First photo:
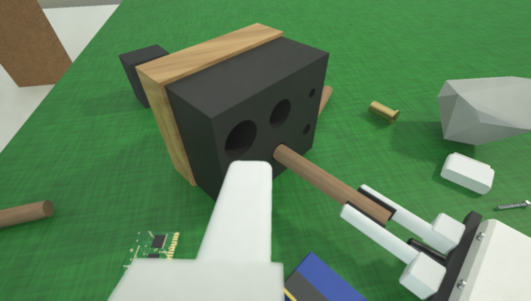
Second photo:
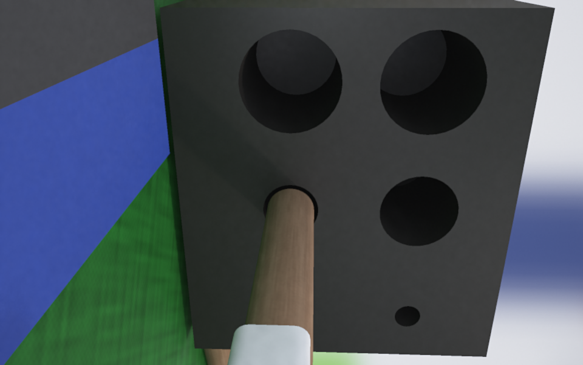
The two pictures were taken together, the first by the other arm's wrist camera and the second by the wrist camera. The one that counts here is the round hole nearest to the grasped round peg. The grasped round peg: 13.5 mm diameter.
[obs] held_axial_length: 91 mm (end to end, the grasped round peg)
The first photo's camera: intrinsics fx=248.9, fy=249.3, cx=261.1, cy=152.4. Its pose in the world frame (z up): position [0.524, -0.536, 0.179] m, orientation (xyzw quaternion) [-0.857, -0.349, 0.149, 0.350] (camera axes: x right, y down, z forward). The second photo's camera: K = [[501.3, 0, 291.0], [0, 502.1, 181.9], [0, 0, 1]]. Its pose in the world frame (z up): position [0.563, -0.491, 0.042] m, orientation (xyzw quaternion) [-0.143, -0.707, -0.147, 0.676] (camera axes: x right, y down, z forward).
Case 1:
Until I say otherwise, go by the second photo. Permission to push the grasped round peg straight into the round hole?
Yes. It's lined up and straight, so guide it straight in.
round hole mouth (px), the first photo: [278, 151]
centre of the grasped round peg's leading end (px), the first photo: [278, 151]
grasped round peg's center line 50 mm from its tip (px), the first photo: [330, 185]
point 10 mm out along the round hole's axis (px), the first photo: [287, 157]
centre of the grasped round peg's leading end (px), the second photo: [290, 209]
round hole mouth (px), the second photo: [290, 210]
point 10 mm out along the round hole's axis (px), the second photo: [289, 226]
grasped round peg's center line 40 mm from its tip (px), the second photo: [282, 292]
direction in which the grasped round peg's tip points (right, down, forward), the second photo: [0.04, -0.40, 0.91]
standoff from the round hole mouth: 0.2 mm
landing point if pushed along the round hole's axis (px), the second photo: [290, 209]
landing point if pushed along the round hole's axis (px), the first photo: [278, 151]
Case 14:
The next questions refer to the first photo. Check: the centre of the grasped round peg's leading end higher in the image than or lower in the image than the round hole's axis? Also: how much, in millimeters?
lower, 0.1 mm
